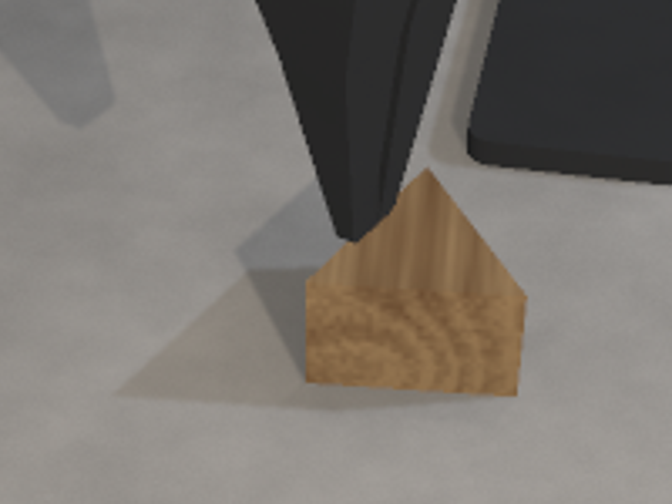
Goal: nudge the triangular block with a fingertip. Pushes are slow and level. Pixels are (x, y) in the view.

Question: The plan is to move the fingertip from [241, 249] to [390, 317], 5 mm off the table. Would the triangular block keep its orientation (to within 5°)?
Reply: Yes
